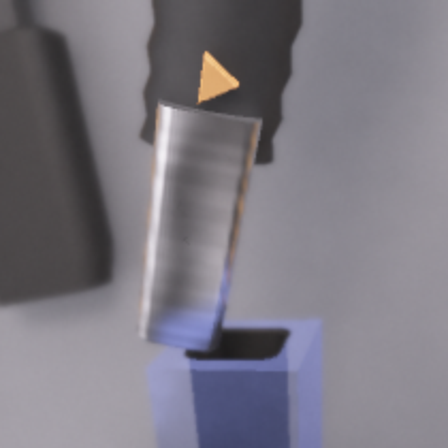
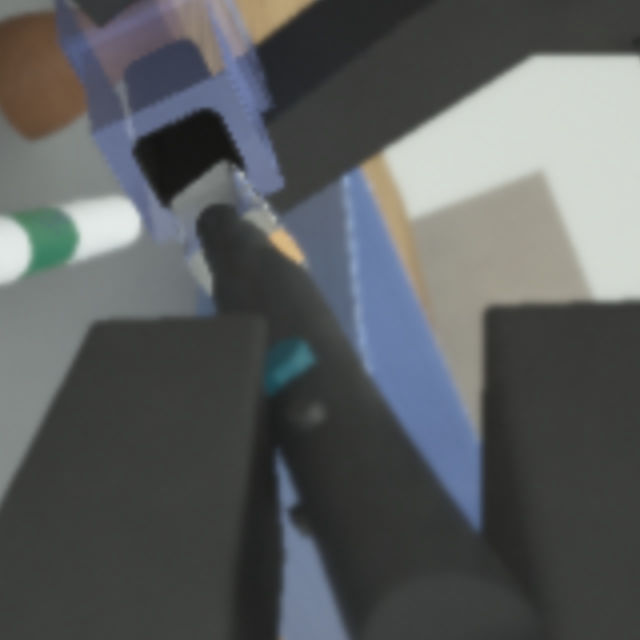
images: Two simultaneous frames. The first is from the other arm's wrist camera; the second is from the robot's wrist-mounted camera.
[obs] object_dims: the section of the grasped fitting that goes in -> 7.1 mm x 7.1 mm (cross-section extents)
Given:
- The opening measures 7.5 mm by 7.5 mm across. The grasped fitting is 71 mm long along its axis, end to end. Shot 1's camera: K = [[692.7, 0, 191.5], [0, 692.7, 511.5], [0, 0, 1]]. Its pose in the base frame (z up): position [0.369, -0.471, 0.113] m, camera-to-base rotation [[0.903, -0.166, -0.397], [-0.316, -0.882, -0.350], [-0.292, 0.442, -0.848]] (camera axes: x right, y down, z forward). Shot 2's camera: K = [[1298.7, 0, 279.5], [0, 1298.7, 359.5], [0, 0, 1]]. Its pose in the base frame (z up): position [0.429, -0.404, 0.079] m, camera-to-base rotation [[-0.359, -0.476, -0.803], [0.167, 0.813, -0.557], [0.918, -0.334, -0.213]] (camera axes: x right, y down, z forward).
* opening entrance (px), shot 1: (238, 342)
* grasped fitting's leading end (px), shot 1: (181, 327)
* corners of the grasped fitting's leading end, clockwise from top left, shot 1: (147, 300), (224, 315), (217, 356), (133, 340)
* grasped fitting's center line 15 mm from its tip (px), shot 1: (207, 140)
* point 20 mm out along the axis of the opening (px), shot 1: (220, 68)
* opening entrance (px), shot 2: (190, 161)
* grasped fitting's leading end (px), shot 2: (220, 212)
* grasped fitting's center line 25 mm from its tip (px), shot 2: (266, 298)
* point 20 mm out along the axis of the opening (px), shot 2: (222, 298)
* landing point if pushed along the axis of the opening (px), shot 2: (218, 203)
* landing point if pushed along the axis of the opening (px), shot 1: (182, 344)

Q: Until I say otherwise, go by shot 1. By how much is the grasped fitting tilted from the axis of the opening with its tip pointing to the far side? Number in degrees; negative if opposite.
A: 12

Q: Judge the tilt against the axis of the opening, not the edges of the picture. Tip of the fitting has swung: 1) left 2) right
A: 1

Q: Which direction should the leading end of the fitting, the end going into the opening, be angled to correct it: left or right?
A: right

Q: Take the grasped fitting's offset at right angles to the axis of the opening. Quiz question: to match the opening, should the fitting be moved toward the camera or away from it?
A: Toward it

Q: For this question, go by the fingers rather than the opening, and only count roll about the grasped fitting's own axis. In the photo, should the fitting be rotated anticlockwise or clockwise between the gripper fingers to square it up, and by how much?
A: It should be rotated 33° clockwise between the fingers.

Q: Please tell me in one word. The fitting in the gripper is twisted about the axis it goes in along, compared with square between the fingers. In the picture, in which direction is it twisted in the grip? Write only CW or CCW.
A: CCW

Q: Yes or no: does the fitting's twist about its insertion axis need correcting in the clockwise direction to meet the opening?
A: Yes

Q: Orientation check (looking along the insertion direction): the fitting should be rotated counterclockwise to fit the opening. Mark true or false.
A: False

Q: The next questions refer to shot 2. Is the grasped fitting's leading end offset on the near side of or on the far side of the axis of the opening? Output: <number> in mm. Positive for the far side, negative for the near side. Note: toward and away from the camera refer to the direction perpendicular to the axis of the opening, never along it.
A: 4.7

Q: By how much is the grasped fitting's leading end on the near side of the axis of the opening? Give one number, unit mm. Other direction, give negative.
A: -4.7
